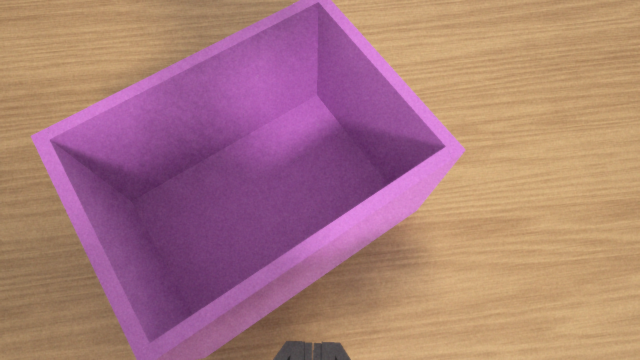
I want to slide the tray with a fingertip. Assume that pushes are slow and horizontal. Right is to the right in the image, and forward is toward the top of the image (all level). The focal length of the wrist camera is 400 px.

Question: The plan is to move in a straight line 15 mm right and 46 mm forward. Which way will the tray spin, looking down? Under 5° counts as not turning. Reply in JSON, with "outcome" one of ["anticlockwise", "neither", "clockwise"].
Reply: {"outcome": "anticlockwise"}

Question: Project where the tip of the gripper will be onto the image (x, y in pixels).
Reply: (360, 192)

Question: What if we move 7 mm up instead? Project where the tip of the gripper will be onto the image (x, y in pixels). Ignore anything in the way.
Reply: (312, 353)
